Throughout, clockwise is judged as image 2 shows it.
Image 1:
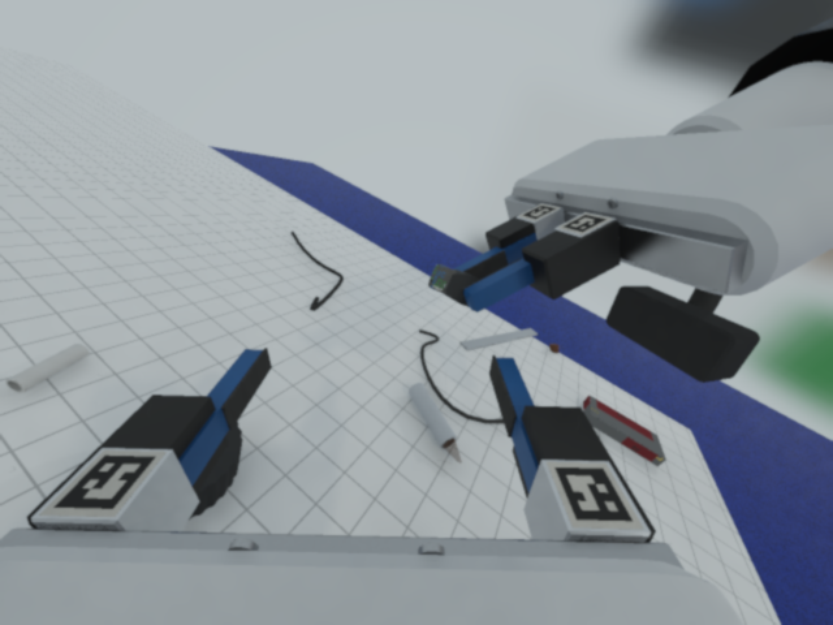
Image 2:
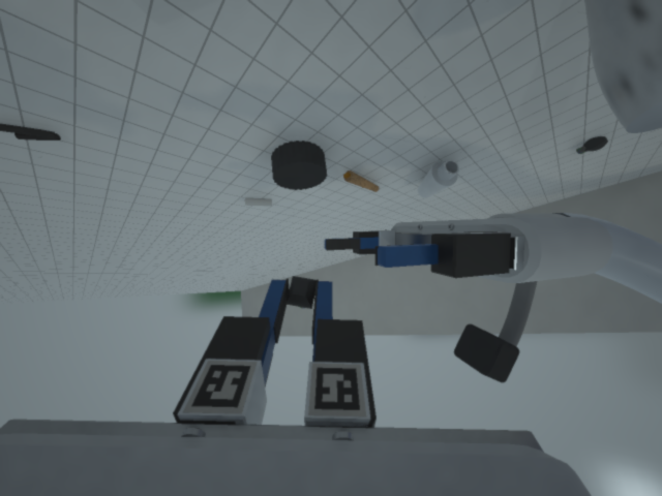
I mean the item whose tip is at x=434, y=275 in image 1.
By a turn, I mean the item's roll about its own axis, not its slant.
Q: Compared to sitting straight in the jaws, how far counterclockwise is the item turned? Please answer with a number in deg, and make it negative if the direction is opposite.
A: -8

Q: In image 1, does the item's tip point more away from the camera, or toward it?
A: toward
